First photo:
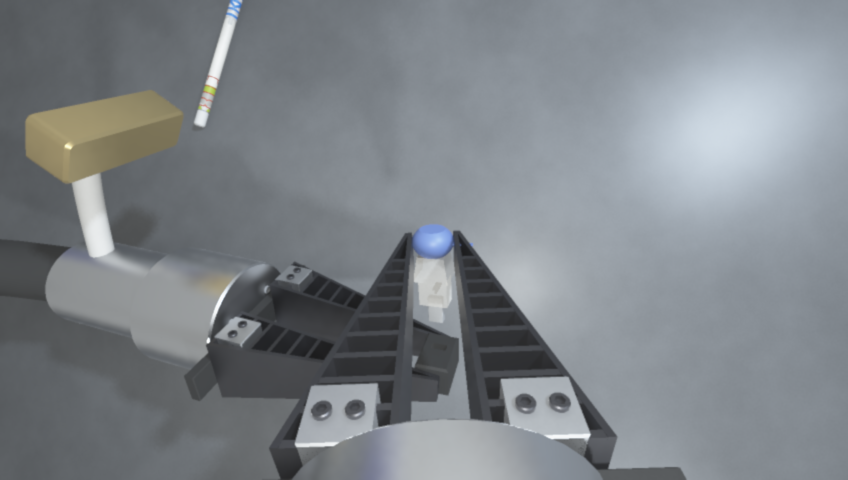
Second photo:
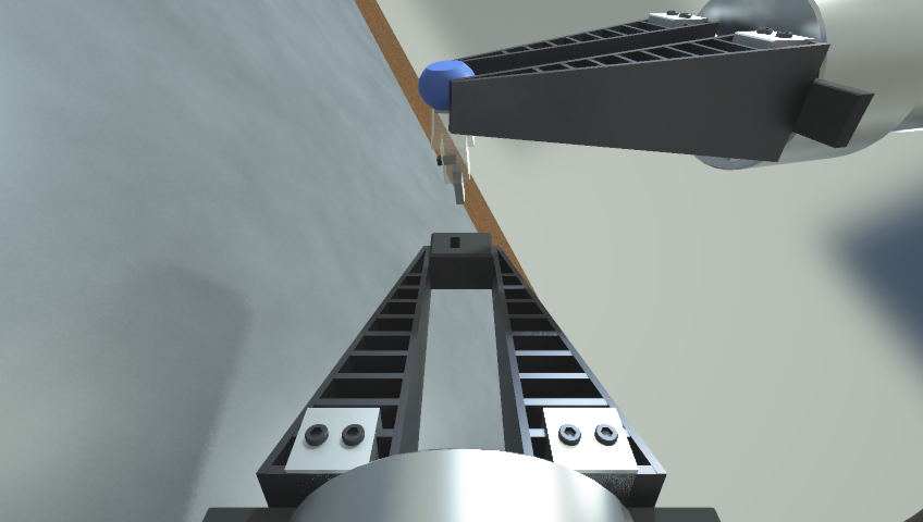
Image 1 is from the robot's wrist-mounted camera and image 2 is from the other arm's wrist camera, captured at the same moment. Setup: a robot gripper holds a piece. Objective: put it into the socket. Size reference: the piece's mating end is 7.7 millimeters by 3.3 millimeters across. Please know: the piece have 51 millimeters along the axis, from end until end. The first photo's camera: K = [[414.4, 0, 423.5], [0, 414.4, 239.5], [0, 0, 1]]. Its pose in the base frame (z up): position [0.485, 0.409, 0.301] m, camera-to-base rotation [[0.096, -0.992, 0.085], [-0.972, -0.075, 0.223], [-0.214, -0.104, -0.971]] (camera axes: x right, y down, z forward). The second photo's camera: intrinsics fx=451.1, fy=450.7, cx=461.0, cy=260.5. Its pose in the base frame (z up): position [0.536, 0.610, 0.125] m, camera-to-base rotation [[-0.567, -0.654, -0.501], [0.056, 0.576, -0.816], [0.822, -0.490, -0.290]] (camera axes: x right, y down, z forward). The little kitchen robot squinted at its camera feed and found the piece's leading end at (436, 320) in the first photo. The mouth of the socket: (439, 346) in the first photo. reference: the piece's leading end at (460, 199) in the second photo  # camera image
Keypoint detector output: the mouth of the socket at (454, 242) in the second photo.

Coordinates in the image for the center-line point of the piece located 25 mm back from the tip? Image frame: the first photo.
(434, 278)
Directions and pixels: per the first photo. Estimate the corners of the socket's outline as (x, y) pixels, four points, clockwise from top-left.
(432, 342), (447, 345), (445, 350), (430, 348)
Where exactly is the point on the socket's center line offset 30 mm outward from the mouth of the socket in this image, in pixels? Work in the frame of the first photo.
(437, 303)
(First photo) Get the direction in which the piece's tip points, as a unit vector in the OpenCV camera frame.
[0.05, 0.92, 0.39]
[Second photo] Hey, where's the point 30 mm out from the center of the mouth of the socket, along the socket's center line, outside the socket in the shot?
(454, 178)
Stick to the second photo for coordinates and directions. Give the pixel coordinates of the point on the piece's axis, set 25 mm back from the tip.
(453, 140)
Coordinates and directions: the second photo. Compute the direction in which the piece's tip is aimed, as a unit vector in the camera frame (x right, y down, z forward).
[0.10, 0.79, 0.61]
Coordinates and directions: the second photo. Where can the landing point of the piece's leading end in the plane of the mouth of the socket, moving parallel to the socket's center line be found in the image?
(460, 242)
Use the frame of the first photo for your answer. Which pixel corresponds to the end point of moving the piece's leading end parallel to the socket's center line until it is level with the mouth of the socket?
(437, 349)
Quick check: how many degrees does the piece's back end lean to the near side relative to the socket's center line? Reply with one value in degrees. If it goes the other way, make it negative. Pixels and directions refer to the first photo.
-6
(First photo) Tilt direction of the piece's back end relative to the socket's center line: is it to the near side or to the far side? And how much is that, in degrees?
far side, 6 degrees
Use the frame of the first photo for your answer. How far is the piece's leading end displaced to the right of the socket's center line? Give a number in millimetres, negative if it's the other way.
-0.8
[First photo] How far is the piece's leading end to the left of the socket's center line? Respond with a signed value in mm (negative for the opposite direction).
0.8
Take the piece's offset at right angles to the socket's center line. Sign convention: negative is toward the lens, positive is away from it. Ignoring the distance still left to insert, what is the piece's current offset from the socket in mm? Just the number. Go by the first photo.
-2.4
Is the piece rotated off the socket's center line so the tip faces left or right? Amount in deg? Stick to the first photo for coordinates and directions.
right, 1 degree
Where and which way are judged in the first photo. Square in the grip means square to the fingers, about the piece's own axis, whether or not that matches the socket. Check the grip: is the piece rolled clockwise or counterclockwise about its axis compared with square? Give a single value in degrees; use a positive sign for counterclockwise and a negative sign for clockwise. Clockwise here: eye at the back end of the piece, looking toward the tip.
-18
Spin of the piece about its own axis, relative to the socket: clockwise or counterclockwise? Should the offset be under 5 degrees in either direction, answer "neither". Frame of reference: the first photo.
neither
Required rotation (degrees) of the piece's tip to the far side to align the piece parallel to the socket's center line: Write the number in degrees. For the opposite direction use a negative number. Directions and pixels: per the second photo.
-2
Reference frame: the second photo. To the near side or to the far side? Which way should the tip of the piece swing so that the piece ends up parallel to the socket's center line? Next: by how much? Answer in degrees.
near side, 2 degrees
